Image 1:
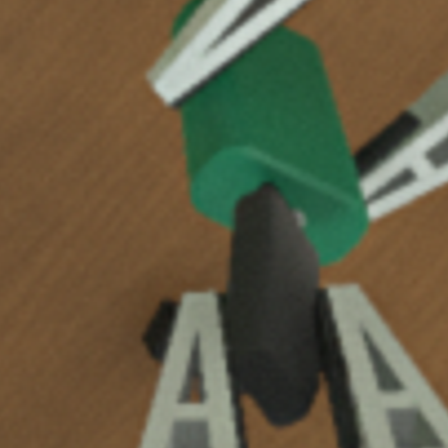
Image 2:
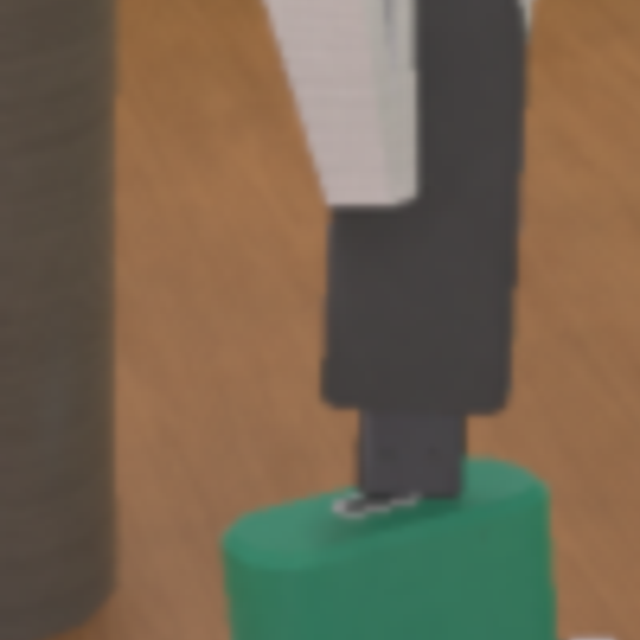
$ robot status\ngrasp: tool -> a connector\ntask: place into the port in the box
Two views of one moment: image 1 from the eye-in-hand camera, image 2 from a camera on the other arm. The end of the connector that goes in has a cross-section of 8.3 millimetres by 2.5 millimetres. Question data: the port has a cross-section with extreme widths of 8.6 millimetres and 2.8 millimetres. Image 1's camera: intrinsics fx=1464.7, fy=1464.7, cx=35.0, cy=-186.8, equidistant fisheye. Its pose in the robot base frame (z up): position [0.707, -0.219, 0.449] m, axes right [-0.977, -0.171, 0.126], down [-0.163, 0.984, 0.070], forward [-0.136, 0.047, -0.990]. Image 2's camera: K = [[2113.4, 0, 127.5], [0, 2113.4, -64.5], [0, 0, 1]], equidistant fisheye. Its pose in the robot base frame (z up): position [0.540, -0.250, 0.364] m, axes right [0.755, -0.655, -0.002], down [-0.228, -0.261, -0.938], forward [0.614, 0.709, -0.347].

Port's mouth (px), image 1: (271, 213)
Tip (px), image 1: (278, 204)
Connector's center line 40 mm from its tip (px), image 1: (271, 383)
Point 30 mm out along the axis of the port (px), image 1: (299, 357)
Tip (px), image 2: (408, 493)
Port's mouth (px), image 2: (393, 496)
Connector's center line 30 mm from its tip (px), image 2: (429, 100)
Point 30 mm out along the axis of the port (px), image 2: (357, 113)
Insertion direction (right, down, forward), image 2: [0.11, 0.99, 0.07]
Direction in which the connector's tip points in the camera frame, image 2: [-0.04, 1.00, 0.01]
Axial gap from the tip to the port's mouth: 0.7 mm
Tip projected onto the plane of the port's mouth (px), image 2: (409, 502)
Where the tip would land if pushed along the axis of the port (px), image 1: (277, 201)
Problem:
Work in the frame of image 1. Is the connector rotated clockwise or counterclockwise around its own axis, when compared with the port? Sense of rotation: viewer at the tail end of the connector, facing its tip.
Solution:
Clockwise
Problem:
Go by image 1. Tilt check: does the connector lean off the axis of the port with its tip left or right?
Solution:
Right
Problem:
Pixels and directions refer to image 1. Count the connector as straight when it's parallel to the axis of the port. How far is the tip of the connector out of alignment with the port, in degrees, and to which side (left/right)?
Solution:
7 degrees, right
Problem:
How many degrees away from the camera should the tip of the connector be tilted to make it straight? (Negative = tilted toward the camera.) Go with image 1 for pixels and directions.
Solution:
-6°
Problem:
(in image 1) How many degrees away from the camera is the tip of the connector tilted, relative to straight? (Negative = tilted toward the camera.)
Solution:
6°
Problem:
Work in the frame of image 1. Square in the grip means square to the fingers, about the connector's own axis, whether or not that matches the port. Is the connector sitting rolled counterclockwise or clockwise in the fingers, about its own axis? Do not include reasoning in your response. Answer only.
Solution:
Counterclockwise
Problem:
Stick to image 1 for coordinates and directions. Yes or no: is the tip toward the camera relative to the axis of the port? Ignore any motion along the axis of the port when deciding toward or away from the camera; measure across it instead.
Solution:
Yes
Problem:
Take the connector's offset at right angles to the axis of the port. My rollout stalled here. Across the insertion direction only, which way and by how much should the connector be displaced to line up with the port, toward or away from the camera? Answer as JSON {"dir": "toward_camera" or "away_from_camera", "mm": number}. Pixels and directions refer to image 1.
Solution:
{"dir": "away_from_camera", "mm": 1.7}
